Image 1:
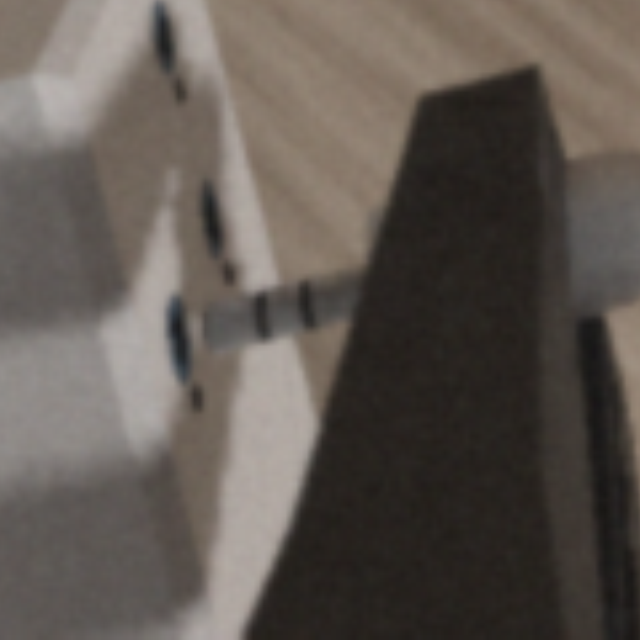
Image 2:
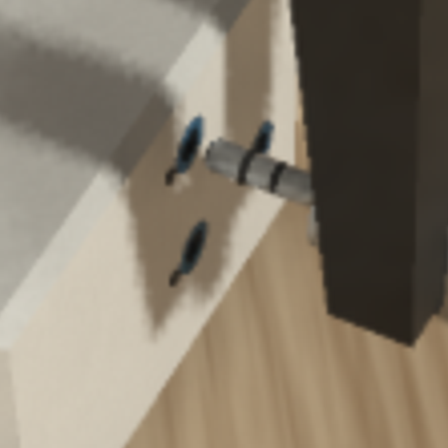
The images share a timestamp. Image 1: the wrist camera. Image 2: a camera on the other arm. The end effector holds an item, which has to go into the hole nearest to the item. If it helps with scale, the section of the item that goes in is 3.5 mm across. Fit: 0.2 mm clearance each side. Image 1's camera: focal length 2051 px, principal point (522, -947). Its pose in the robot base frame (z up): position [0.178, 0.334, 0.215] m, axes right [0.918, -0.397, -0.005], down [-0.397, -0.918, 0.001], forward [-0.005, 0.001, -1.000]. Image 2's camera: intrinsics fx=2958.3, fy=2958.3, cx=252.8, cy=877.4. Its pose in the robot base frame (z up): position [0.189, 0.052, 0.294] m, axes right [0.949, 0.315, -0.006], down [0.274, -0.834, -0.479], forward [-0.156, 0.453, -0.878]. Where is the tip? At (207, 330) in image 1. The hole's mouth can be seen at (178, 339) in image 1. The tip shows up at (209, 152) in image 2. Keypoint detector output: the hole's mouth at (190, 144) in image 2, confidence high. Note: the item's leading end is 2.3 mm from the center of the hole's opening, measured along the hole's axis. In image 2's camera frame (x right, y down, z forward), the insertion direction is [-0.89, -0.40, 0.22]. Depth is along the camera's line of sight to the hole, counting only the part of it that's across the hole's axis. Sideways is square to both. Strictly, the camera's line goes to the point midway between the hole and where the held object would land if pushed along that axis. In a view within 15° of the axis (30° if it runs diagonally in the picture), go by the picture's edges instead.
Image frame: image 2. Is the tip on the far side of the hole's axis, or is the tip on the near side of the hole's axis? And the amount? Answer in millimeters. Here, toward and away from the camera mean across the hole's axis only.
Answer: 0.1 mm to the far side
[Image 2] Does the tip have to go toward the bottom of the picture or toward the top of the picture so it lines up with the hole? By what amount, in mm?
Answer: 0.0 mm
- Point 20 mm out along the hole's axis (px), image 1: (431, 274)
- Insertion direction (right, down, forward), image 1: [-0.97, 0.25, 0.01]
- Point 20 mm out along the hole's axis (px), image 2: (362, 211)
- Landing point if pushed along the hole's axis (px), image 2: (190, 144)
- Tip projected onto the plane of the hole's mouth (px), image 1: (178, 337)
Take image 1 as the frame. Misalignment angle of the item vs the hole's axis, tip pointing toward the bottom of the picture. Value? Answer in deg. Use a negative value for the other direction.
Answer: 0
